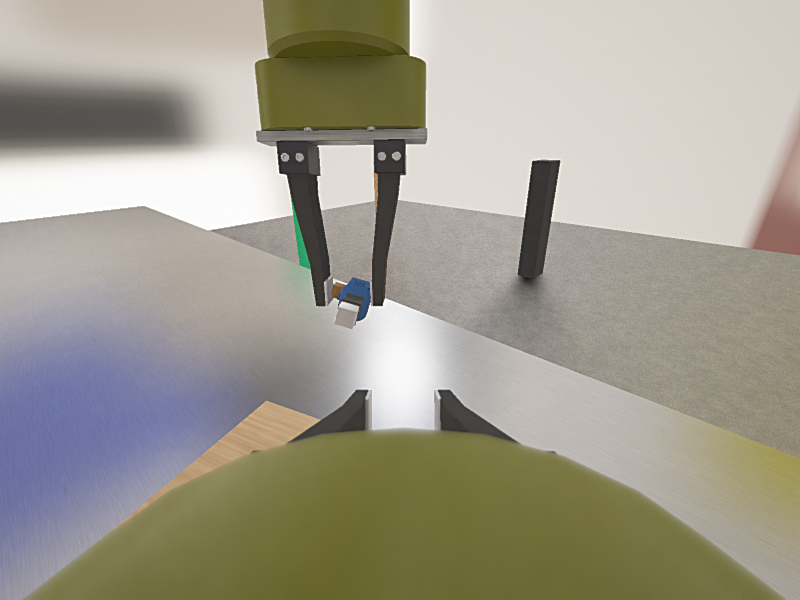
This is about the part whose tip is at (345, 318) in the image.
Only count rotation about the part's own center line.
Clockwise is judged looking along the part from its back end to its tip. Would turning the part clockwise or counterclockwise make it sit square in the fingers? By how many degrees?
clockwise, 16°
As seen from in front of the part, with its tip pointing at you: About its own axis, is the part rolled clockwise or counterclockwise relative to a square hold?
clockwise
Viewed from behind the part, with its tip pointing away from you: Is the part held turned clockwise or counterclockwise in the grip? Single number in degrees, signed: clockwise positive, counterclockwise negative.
-16
